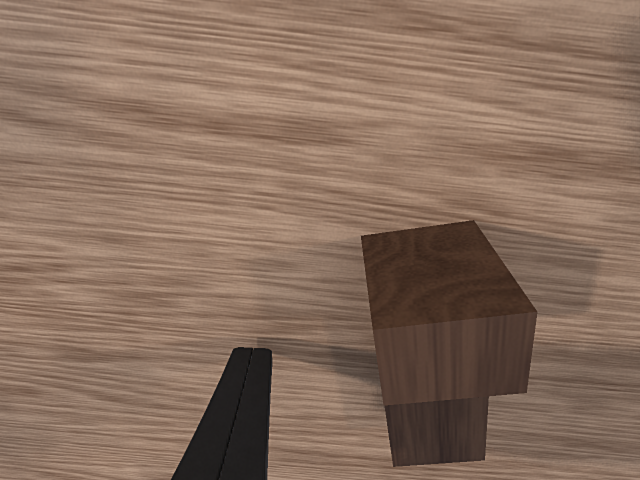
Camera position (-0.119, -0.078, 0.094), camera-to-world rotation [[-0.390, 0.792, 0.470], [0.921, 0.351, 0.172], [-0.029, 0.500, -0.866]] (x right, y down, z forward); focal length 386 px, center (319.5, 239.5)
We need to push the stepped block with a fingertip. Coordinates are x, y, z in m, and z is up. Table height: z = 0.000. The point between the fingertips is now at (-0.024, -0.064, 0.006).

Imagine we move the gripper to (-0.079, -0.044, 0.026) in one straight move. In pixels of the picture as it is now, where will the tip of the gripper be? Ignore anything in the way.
(401, 286)

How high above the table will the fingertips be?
0.026 m

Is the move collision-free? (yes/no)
no

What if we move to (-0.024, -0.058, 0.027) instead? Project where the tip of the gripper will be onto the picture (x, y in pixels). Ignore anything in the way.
(259, 418)

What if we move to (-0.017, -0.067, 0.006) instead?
(236, 363)
